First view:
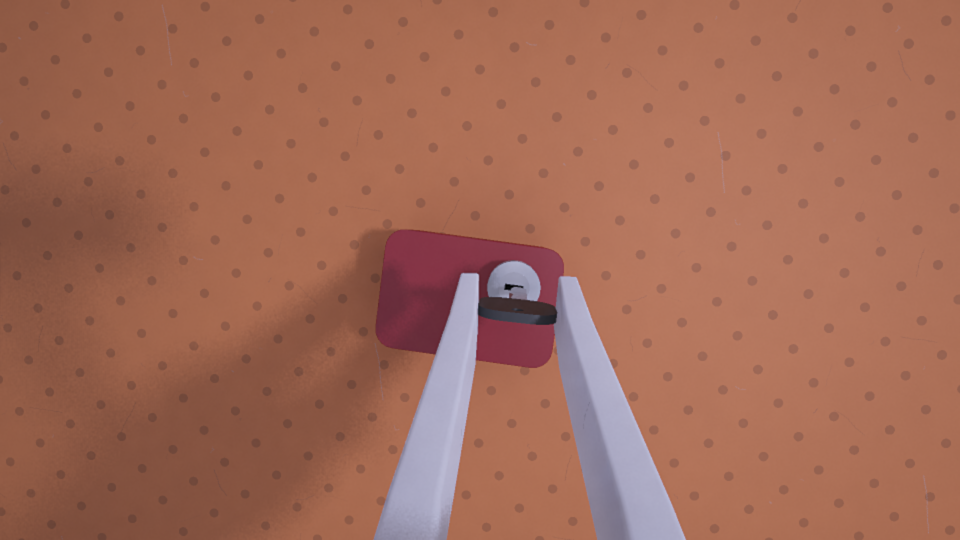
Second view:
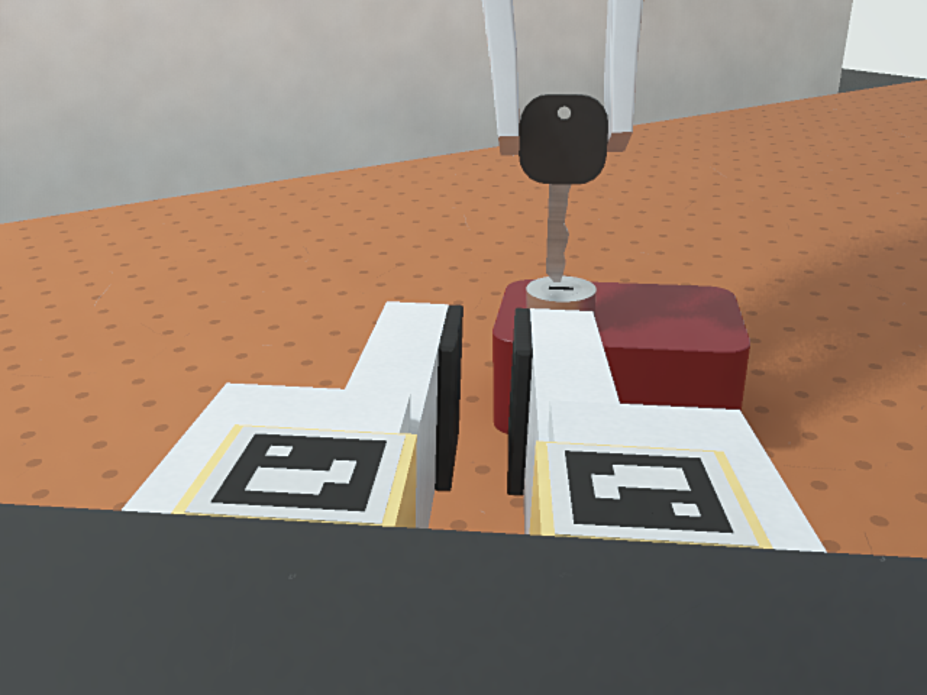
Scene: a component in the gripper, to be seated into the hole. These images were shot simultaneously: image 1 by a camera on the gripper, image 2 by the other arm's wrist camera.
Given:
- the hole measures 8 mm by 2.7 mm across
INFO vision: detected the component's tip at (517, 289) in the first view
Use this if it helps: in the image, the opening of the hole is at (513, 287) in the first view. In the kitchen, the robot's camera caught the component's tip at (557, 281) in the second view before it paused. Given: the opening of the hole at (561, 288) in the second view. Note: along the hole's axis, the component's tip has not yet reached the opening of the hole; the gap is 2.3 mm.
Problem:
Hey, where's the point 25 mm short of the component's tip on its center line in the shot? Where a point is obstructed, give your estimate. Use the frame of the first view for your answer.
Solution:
(517, 299)

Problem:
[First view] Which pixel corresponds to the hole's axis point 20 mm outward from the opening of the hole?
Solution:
(514, 292)

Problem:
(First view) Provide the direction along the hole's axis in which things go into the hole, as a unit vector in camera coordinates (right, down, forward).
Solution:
[0.04, -0.06, 1.00]

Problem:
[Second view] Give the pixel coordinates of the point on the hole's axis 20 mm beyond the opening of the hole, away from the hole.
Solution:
(562, 229)

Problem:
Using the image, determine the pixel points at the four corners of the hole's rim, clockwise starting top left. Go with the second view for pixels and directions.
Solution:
(549, 286), (573, 287), (573, 290), (548, 289)

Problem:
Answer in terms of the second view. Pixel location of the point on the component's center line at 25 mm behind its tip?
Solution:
(560, 205)

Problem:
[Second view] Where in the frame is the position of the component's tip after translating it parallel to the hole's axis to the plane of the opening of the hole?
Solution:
(557, 287)

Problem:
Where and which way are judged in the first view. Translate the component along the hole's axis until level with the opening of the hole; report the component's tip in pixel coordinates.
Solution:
(516, 289)

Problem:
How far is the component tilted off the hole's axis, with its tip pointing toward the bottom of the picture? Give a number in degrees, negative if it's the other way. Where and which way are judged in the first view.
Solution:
-3

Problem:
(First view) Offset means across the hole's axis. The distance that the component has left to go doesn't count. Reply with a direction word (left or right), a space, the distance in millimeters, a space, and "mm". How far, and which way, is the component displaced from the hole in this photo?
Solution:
right 1.3 mm

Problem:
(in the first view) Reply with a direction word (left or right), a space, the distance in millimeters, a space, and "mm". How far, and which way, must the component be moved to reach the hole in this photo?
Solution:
left 1.3 mm

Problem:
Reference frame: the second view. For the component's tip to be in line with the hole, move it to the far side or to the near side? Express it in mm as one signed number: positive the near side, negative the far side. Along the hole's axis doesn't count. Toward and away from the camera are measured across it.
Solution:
0.5

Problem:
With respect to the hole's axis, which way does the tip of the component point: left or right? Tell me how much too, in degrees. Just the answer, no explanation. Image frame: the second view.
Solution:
1 degree left

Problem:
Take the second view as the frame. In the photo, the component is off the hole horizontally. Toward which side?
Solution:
The left side
